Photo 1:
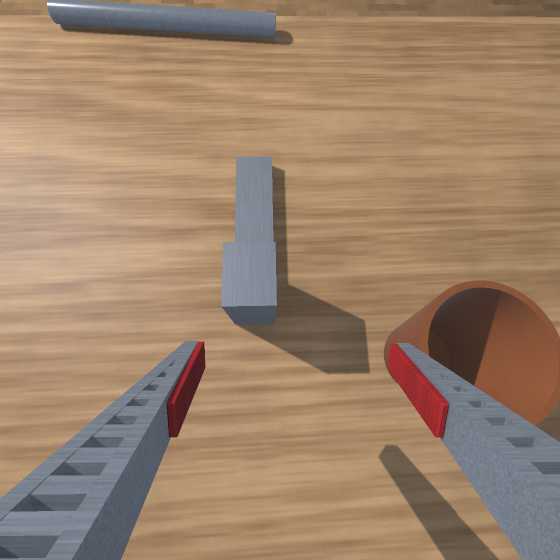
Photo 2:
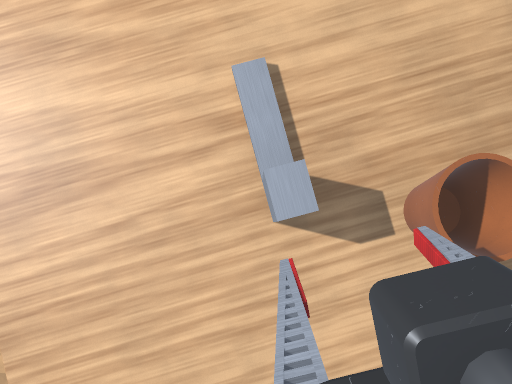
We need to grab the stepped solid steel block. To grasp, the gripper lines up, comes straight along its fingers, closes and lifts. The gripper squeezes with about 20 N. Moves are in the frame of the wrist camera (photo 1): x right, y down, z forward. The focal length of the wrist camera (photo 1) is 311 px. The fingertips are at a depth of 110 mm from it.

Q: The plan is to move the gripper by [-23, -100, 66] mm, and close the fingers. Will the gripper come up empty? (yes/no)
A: yes

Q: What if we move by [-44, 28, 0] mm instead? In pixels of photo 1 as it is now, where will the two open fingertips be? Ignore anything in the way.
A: [79, 434] and [265, 434]

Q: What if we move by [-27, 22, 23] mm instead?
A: [154, 392] and [307, 393]

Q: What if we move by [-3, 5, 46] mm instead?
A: [222, 342] and [351, 343]

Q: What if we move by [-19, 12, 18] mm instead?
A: [170, 372] and [328, 373]
